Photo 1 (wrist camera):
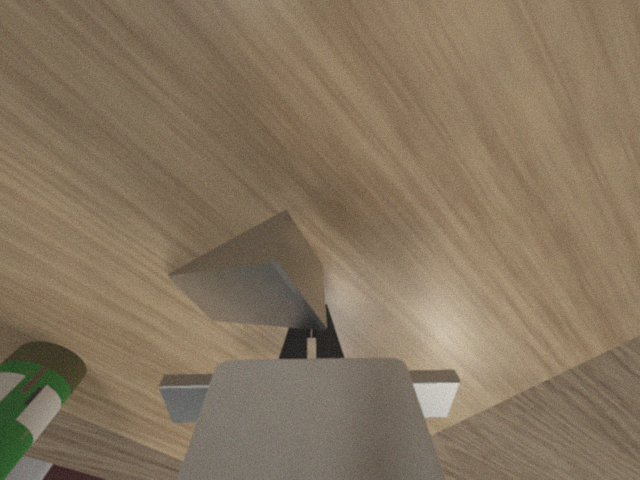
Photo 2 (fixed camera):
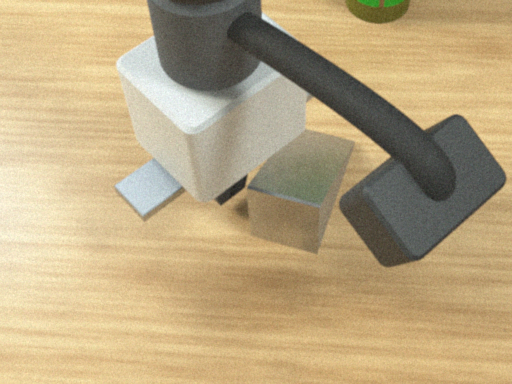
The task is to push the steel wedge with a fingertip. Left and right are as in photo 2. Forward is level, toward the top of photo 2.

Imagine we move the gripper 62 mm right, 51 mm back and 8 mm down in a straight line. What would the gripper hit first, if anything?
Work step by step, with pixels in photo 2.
Path of the gripper's tip: (228, 193) to (344, 279)
Height above the table: 7 mm to -1 mm
After 7 mm, a finger hits the steel wedge at (262, 166).
Answer: The steel wedge
